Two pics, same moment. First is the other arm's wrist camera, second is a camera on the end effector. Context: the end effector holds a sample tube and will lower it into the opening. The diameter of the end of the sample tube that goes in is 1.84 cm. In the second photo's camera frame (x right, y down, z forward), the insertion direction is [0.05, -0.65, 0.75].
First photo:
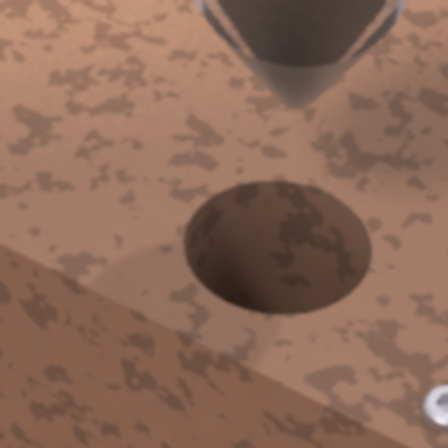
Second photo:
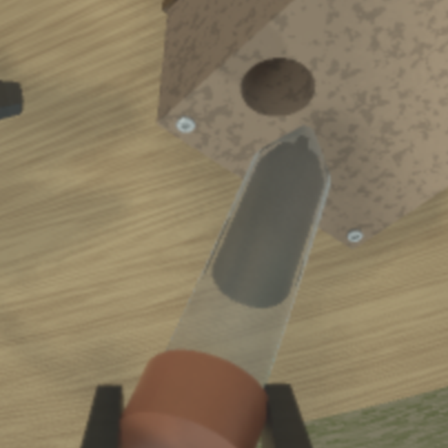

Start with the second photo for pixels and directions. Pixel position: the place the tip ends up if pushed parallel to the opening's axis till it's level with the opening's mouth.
(300,94)
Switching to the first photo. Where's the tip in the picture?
(296,87)
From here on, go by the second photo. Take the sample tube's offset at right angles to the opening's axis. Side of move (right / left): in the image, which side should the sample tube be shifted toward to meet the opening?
Left
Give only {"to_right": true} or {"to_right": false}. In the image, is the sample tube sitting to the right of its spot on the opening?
{"to_right": true}
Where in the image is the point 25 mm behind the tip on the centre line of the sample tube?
(281,199)
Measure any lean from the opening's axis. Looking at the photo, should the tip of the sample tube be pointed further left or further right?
It should be pointed further left.
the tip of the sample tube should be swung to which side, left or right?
left
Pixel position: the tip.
(305,133)
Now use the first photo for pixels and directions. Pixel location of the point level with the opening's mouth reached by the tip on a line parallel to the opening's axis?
(286,202)
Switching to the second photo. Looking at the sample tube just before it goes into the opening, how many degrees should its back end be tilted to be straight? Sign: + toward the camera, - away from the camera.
-8°
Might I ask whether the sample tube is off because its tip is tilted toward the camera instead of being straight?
No
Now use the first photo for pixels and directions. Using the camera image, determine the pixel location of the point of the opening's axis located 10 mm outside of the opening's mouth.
(284,169)
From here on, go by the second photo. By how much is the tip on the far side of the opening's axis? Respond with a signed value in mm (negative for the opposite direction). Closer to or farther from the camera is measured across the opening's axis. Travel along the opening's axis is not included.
3
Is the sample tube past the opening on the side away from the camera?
Yes
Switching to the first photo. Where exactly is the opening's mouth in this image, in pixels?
(278,245)
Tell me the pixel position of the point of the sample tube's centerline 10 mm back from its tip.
(298,22)
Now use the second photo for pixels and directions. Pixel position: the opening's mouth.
(277,88)
